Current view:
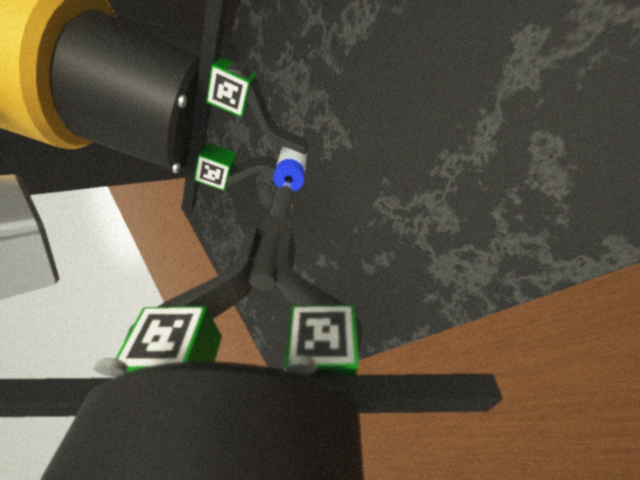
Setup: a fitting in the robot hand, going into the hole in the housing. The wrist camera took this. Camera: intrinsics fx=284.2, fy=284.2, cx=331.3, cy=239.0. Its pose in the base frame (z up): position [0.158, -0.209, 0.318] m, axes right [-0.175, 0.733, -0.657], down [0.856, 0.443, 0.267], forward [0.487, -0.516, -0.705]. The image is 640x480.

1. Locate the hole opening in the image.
(288,179)
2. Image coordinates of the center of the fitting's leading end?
(287,186)
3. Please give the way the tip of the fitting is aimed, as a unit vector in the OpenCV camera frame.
[0.01, -0.64, 0.77]
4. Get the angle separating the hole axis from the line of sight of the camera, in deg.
31°
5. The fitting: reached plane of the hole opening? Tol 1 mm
no
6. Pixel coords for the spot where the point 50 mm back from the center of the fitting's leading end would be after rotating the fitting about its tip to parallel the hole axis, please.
(271,259)
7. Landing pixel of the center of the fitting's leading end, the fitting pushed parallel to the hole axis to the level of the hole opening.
(288,179)
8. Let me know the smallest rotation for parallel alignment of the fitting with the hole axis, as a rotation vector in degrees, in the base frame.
[-1, 2, -1]
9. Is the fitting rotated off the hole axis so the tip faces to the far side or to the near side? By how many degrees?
far side, 2°
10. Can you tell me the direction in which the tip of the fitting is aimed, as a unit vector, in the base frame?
[-0.18, -0.67, -0.72]
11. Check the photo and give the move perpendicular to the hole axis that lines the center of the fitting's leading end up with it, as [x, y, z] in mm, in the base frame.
[0.1, 0.0, 0.0]
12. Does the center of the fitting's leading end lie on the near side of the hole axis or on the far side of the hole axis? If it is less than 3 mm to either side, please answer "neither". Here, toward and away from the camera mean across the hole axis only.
neither
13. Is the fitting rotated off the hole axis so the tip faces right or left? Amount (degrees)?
right, 1°
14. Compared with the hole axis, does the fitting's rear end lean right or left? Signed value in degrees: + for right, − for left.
-1
